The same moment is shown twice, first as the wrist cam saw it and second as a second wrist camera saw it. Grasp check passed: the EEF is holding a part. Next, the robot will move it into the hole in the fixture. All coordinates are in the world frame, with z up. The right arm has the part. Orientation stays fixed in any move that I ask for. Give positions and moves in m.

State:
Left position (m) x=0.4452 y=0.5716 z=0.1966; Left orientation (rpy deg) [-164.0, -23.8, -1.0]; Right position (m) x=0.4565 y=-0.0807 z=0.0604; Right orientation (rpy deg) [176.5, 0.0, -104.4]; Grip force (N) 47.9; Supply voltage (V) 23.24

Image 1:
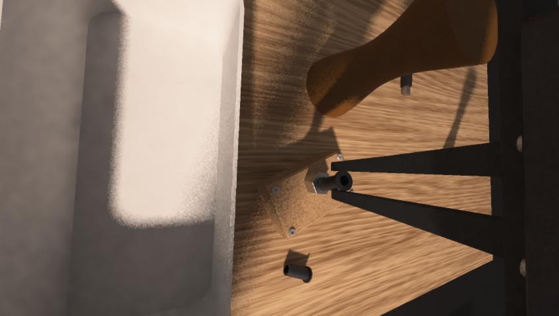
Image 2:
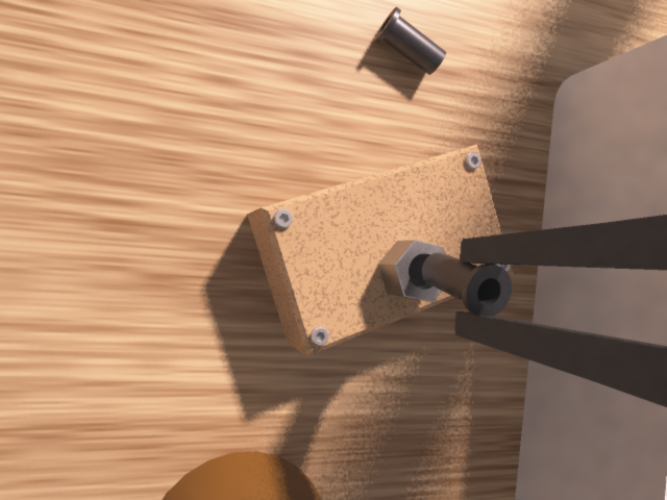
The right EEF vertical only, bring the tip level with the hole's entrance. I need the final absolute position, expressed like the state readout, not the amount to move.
x=0.4565 y=-0.0807 z=0.0565
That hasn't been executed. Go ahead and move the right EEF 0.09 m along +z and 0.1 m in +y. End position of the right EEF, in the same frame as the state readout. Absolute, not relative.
x=0.4565 y=0.0193 z=0.1504
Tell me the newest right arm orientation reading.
[176.5, 0.0, -104.4]
